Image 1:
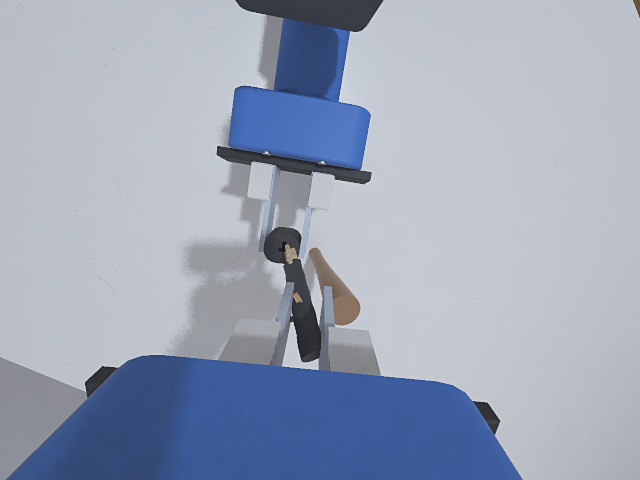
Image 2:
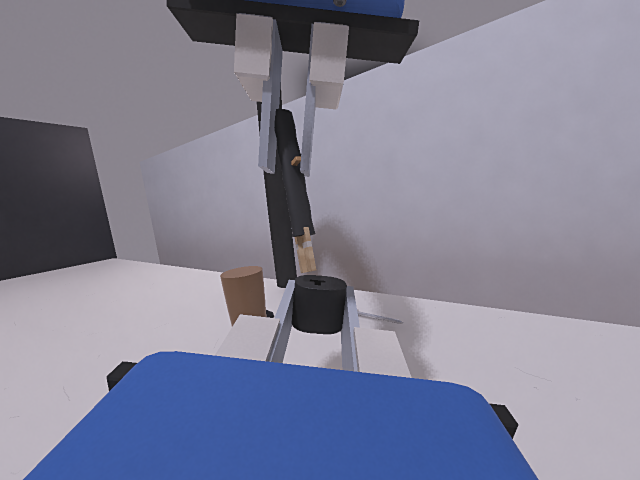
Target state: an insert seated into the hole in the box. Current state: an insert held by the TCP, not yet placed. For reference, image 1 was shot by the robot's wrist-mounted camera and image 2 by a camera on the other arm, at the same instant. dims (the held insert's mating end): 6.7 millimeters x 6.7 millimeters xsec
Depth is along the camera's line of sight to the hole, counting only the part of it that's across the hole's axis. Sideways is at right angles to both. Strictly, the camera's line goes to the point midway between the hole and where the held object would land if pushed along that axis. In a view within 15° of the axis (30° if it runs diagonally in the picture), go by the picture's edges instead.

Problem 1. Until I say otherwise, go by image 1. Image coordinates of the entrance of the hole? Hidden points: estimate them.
[283, 246]
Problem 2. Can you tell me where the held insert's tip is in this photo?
[288, 248]
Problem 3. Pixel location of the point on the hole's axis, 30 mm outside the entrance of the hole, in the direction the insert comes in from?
[275, 263]
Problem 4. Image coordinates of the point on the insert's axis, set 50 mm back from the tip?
[302, 307]
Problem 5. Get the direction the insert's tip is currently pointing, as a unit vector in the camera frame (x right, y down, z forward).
[-0.23, -0.52, 0.82]
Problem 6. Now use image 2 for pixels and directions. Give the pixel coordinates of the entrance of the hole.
[317, 282]
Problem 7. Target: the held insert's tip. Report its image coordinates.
[310, 271]
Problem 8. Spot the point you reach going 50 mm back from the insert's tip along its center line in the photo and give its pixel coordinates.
[291, 162]
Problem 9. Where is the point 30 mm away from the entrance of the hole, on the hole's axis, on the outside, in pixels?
[324, 214]
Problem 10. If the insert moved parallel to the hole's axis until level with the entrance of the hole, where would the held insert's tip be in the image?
[309, 282]
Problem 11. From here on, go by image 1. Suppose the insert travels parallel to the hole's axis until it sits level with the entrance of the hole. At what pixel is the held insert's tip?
[289, 245]
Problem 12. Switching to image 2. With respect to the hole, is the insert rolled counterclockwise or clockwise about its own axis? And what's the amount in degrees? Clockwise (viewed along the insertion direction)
Counterclockwise, 28°
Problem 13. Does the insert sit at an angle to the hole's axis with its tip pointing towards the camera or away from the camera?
Towards
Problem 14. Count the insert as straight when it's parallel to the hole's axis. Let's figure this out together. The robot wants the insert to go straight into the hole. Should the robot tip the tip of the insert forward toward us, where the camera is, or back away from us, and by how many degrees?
Back away from us, 15 degrees.
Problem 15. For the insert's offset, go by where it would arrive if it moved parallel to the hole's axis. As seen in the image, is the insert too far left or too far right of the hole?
Too far left
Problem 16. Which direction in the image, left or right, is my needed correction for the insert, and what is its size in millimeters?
Right, 3.5 mm
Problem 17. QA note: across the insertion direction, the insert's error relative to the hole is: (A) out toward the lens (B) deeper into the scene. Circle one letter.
A
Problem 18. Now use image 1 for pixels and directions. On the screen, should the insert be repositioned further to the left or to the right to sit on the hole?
It should be repositioned further to the left.
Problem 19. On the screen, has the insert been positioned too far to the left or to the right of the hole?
It has been positioned too far to the right.
